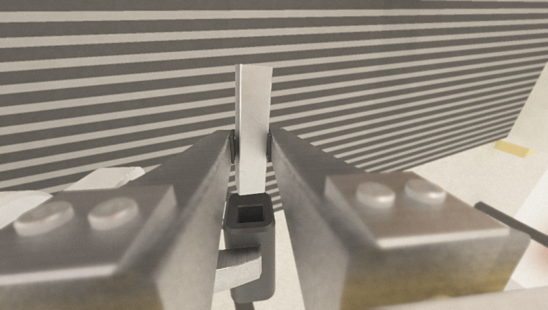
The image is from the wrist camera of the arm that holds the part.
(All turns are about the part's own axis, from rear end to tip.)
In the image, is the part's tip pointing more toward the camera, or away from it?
Away
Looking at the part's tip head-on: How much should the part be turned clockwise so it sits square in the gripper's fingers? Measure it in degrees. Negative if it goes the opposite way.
-11
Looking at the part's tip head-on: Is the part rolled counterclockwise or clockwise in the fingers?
Clockwise
